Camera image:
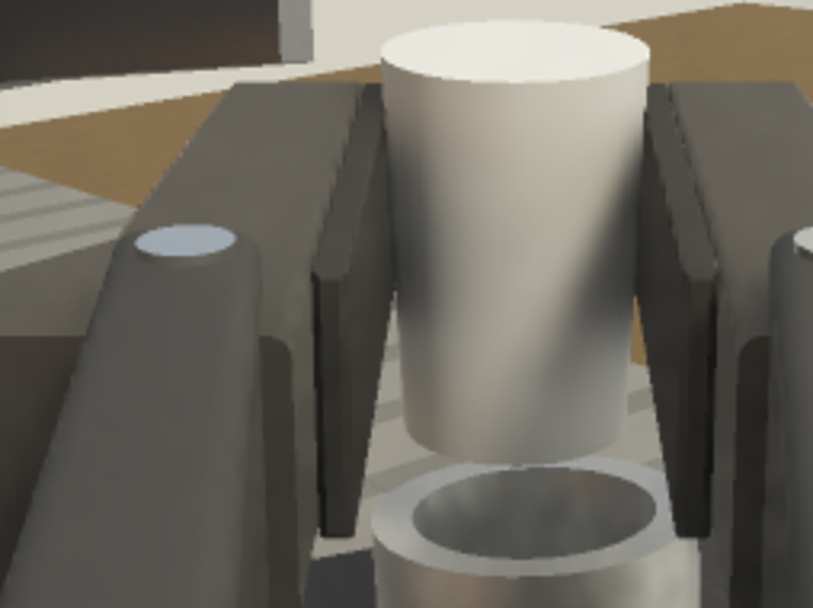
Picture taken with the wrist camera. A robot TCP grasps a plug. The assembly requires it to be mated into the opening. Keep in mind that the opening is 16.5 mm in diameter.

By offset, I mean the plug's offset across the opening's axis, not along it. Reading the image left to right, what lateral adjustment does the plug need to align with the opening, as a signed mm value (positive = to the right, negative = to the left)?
+1.0 mm
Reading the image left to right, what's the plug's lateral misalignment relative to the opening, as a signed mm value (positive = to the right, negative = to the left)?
-1.0 mm
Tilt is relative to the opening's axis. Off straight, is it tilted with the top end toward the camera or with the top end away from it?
Top toward
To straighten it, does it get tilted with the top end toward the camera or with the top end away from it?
Top away
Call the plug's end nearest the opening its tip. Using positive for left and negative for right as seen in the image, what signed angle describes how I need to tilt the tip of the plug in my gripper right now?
-3°
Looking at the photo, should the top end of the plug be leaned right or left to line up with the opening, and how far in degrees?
Left, 3°
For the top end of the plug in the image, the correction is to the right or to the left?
left
